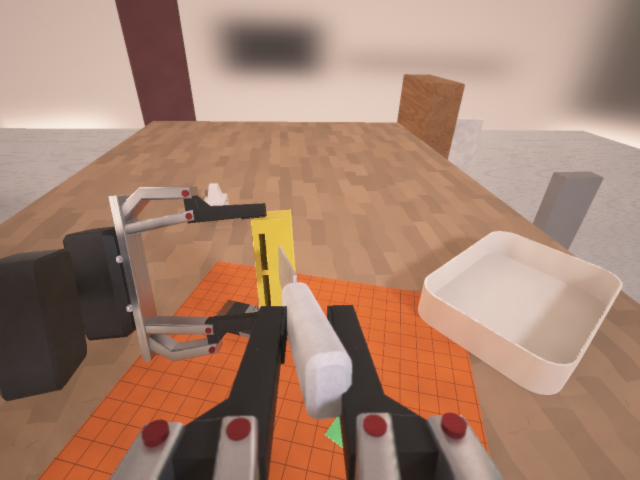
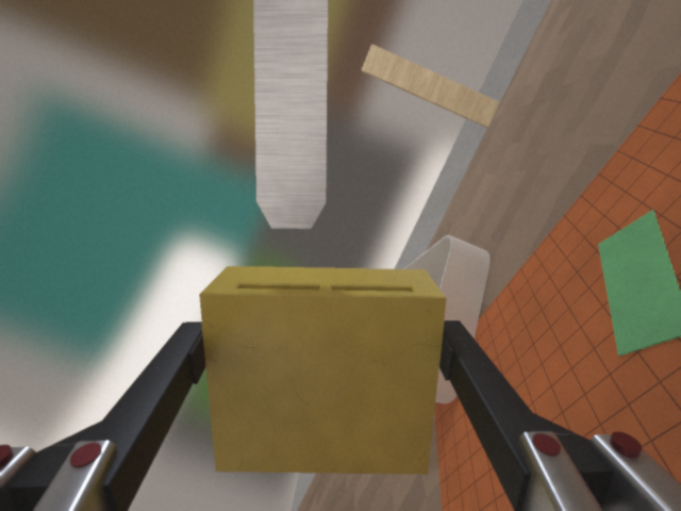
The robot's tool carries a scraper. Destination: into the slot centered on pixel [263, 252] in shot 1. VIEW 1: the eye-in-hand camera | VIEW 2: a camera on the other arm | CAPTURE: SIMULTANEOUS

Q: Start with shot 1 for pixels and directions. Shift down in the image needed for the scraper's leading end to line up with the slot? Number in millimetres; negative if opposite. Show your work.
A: Leading end at [278, 260], slot at [263, 252]
Gap along the axis ≈ 14.9 mm
Pushed straight in, it lands at [280, 254]
Its miss has a component of 2.9 px down in the image
Scale that way ≈ 1.53 px/mm
Offset = 2.9 / 1.53 = 1.9 mm
Answer: -1.9

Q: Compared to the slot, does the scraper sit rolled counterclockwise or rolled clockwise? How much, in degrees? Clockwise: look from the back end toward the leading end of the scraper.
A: Clockwise, 4°

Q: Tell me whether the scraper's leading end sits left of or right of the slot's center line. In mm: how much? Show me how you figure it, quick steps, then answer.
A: Leading end at [278, 260], slot at [263, 252]
Gap along the axis ≈ 14.9 mm
Pushed straight in, it lands at [280, 254]
Its miss has a component of 16.7 px right
Scale that way ≈ 1.57 px/mm
Offset = 16.7 / 1.57 = 10.6 mm
Answer: Right, 10.6 mm

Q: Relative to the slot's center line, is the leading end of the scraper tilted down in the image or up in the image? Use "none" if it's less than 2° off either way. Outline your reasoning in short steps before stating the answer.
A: Leading end at [278, 260]
50 mm back along its center line: [288, 285]
If it were straight, that would be at [273, 286]
The difference has a component of 1.2 px up in the image
At about 2.13 px/mm, that's 1.2 / 2.13 = 0.6 mm
Its back end leans asin(0.6 / 50) = 1° that way, so its leading end points down in the image
Answer: none
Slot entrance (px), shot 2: [278, 286]
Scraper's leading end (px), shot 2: [291, 228]
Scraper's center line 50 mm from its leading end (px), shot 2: [290, 55]
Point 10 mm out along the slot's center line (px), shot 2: [277, 252]
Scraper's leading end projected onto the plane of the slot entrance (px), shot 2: [292, 274]

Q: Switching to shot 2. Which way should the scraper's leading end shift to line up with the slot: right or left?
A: Left

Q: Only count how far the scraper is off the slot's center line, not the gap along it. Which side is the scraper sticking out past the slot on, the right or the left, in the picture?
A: right
